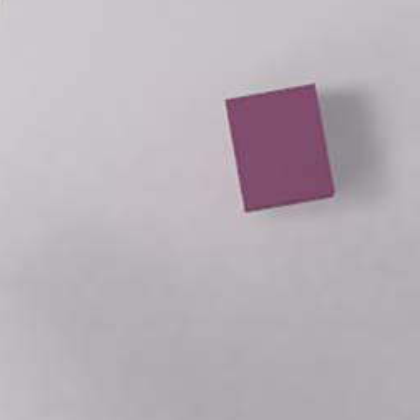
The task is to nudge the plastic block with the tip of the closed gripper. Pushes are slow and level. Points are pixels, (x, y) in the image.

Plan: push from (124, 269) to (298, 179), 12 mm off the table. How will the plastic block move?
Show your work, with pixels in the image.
In the image, it goes mostly right.
The center of mass is at (279, 149).
The push's line passes below the center of mass.
Pushing right, below the center of mass, turns it counterclockwise.
Answer: It slides, and turns counterclockwise by about 35° (seen from above).
